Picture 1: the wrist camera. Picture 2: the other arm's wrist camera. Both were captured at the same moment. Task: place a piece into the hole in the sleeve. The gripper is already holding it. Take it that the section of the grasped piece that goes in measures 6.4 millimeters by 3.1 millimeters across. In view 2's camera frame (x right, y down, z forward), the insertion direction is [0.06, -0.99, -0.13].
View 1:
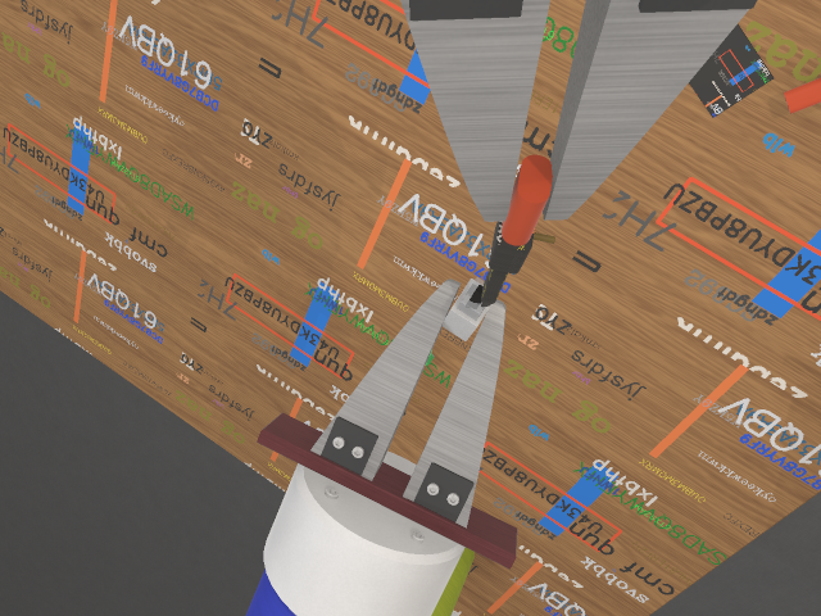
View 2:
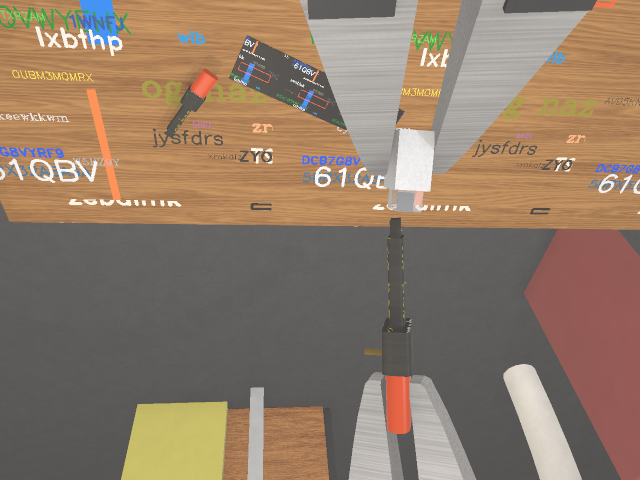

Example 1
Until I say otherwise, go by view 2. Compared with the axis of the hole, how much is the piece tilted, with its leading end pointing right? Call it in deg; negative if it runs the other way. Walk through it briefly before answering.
Leading end at [395, 218]
50 mm back along its center line: [398, 373]
If it were straight, that would be at [382, 373]
The difference has a component of 16.4 px right
At about 3.16 px/mm, that's 16.4 / 3.16 = 5.2 mm
Its rear end leans asin(5.2 / 50) = 6° that way, so its leading end points left
Answer: -6
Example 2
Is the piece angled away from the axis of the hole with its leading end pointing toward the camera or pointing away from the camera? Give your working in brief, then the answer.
Leading end at [395, 218]
50 mm back along its center line: [398, 373]
If it were straight, that would be at [382, 373]
The difference has a component of 1.8 px away from the camera
At about 1.26 px/mm, that's 1.8 / 1.26 = 1.4 mm
Its rear end leans asin(1.4 / 50) = 2° that way, so its leading end points toward the camera
Answer: Toward
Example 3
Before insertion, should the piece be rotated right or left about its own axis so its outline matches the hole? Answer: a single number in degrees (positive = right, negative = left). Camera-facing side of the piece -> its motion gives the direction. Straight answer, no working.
20
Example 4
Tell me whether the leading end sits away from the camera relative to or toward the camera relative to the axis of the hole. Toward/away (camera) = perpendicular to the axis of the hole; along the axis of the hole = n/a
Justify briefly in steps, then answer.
View 2: leading end at [395, 218], hole at [404, 210]
View 1: leading end at [486, 299], hole at [479, 295]
Let g be the gap along the axis, d the offset away from view 2's camera, and s the offset to the right in view 2
s ≈ -2.4 mm
In view 2 it looks 2.8 mm out along the axis: 1.0 g - 0.07 d = 2.8
In view 1 it looks 0.3 mm out along the axis: 0.43 g + 0.86 d - 0.26 s = 0.3
Solving: g = 2.7 mm, d = -1.7 mm
Answer: Toward
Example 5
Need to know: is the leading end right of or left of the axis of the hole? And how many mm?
2.4 mm left
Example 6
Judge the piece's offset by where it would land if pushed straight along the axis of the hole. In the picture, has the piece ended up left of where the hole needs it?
Yes
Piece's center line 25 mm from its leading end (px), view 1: [501, 264]
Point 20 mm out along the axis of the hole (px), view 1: [495, 271]
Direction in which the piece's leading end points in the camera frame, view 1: [-0.05, 0.41, 0.91]
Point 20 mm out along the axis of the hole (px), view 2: [398, 273]
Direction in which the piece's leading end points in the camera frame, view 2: [-0.04, -0.99, -0.14]
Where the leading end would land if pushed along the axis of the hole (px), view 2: [396, 210]
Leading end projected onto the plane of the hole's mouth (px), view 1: [484, 302]
